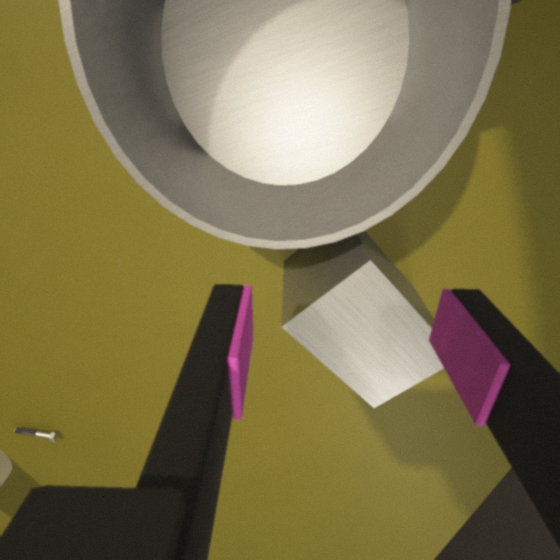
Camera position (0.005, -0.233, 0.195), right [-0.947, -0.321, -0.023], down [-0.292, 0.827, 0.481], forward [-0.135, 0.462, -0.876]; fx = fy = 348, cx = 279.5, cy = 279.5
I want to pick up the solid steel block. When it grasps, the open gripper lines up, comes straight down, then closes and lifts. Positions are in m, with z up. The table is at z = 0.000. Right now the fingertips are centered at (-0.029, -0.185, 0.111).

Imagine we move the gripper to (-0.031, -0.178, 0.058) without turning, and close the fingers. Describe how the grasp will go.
A finger hits the solid steel block on the way in.
